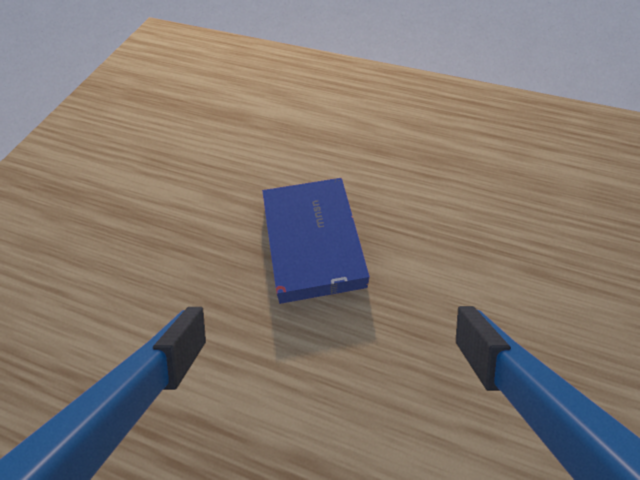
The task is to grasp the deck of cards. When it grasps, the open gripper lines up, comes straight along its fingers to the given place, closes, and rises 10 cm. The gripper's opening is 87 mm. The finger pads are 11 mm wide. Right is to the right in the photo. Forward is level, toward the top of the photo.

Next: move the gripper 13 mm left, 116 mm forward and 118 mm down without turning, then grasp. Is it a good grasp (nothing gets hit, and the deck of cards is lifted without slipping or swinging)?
Yes.
